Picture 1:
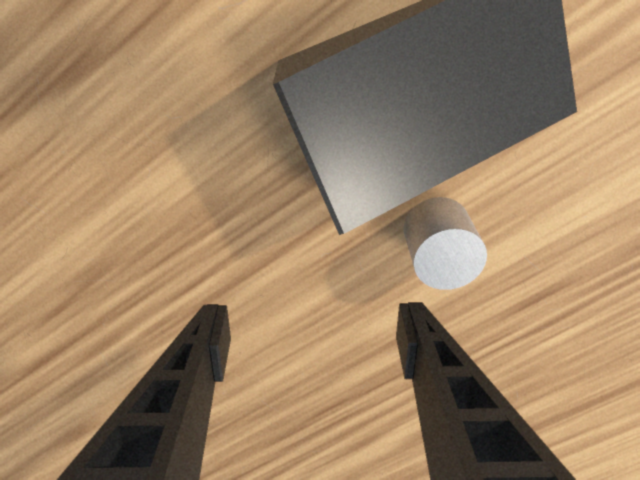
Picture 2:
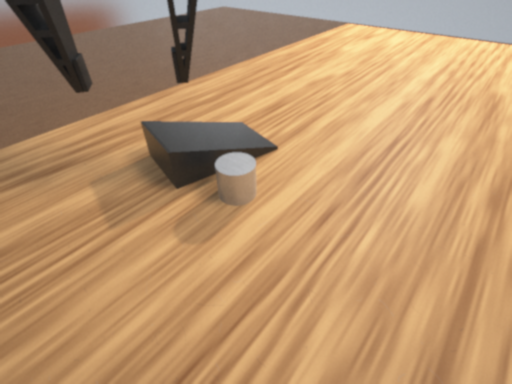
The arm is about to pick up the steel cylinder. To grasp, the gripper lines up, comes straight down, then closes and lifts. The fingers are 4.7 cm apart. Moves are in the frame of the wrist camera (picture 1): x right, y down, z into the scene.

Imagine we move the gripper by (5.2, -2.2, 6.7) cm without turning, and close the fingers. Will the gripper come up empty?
No.

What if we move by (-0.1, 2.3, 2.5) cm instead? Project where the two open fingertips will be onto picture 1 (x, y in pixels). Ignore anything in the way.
(241, 379) and (384, 377)

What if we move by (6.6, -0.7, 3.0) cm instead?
(441, 288) and (580, 287)

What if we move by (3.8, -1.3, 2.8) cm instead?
(358, 268) and (498, 266)

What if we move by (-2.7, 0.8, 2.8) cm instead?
(164, 333) and (304, 332)

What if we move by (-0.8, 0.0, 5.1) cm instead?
(232, 300) and (356, 299)

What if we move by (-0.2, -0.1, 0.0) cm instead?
(220, 319) and (388, 317)

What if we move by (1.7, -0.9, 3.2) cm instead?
(294, 281) and (431, 280)
